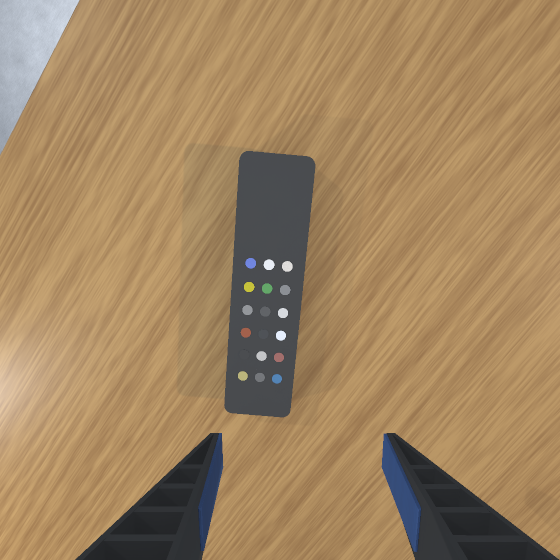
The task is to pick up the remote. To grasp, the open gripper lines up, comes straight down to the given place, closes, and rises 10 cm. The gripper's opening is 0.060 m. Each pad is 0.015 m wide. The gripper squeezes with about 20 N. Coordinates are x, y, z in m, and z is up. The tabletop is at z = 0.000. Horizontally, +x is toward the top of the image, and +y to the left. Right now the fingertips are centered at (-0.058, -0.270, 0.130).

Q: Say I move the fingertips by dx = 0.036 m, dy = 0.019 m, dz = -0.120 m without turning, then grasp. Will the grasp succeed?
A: Yes.

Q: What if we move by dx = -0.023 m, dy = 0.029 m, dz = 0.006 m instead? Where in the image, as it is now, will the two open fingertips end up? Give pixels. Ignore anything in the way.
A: (145, 515) and (306, 515)

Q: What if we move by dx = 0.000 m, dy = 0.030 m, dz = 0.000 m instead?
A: (144, 449) and (303, 449)

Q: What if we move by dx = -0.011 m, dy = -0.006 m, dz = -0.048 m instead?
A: (250, 406) and (366, 406)
